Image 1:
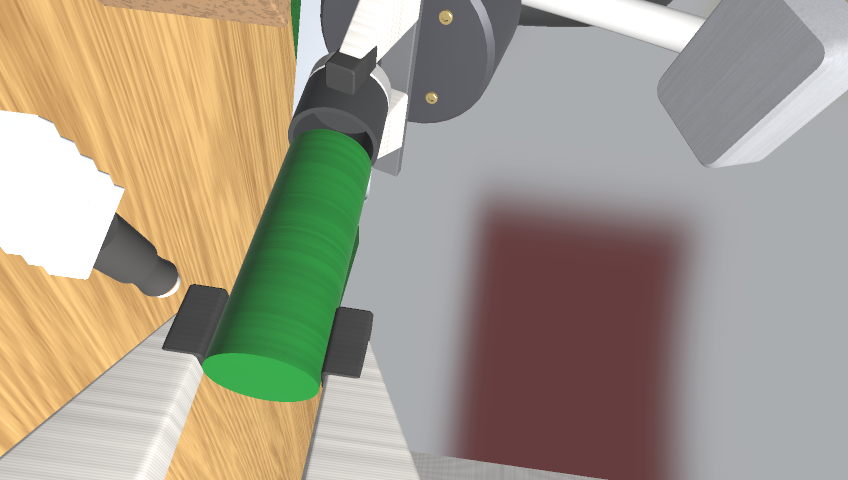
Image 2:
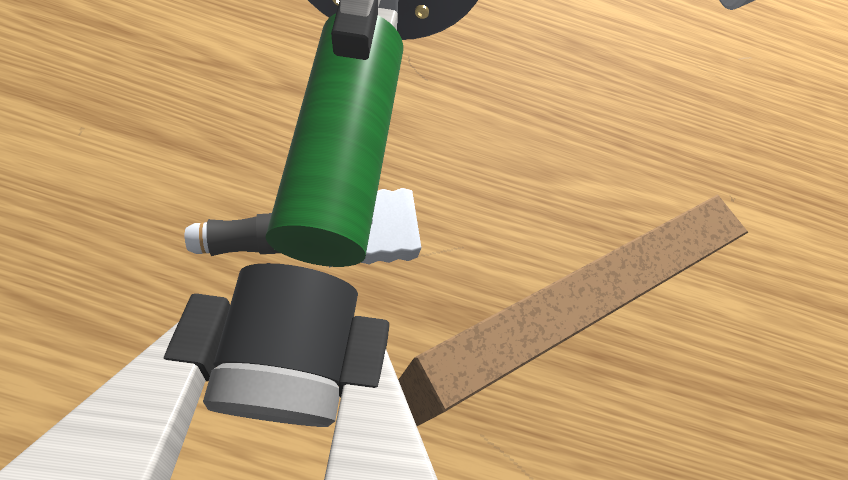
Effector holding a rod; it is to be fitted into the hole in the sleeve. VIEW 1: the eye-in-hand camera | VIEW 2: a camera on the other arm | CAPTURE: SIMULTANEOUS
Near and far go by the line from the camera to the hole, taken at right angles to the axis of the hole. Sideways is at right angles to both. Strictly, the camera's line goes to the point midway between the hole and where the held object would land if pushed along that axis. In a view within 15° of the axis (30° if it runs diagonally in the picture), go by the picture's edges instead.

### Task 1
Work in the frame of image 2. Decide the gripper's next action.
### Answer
Shift the rod 1.8 mm left and 1.4 mm away from the camera. Then push it straight in.

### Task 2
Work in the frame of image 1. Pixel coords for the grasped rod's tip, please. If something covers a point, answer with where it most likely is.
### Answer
(330, 162)

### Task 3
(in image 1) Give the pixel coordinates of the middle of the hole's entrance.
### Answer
(333, 144)

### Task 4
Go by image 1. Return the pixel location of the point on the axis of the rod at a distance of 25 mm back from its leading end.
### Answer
(309, 228)

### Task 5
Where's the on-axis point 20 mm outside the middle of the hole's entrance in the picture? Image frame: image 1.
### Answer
(318, 192)

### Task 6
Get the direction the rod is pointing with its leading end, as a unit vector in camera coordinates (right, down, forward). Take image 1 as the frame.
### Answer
[0.10, -0.78, 0.62]

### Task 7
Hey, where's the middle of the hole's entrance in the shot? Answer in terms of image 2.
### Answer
(299, 285)

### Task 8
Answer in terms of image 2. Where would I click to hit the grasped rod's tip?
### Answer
(316, 247)

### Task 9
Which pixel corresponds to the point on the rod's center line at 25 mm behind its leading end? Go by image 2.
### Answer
(335, 161)

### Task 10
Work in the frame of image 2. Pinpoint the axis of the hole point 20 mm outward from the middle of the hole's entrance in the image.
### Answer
(316, 211)

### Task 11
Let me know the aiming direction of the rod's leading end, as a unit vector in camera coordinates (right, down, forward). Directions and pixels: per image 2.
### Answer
[-0.12, 0.90, -0.41]

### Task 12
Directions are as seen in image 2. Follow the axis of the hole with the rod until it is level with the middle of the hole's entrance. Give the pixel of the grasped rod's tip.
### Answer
(307, 285)

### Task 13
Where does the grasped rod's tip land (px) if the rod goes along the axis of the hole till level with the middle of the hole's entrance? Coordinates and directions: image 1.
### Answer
(336, 140)

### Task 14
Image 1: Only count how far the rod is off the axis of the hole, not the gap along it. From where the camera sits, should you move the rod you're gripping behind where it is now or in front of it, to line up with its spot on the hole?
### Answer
Behind

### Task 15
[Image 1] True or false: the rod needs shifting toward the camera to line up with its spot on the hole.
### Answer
False

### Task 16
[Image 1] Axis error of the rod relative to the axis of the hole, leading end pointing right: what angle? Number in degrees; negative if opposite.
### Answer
+0.3

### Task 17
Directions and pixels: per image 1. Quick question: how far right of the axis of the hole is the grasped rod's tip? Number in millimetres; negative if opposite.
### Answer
+0.6
